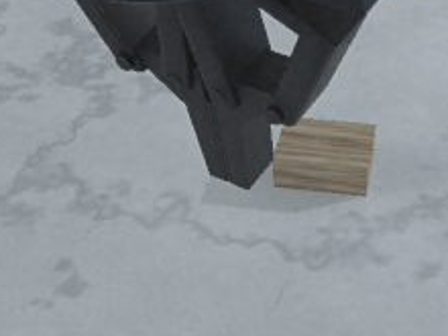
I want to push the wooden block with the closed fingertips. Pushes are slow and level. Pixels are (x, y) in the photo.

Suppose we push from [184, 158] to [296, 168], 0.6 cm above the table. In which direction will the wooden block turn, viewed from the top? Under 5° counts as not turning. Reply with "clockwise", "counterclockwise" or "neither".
counterclockwise

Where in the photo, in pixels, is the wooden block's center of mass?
[325, 155]

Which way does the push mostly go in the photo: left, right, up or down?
right
